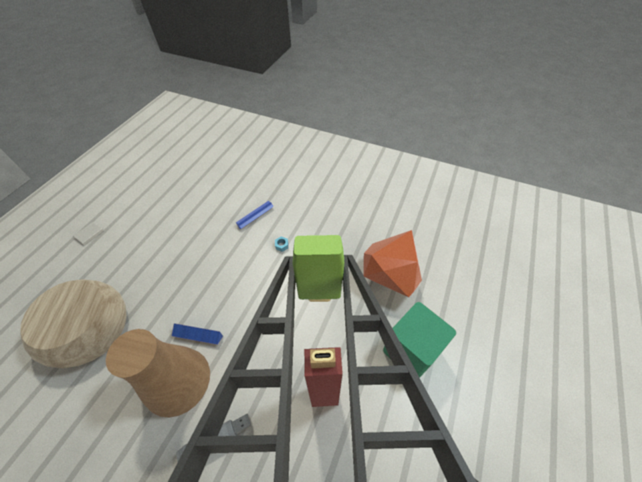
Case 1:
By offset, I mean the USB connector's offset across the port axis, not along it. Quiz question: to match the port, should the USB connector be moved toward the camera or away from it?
Toward it
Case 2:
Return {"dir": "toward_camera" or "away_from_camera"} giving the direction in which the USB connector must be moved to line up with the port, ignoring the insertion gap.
{"dir": "toward_camera"}
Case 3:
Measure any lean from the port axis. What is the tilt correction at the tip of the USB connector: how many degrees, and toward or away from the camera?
2° toward the camera
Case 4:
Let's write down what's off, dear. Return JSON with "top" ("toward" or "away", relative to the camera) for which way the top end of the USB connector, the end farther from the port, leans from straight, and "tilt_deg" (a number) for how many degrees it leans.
{"top": "toward", "tilt_deg": 2}
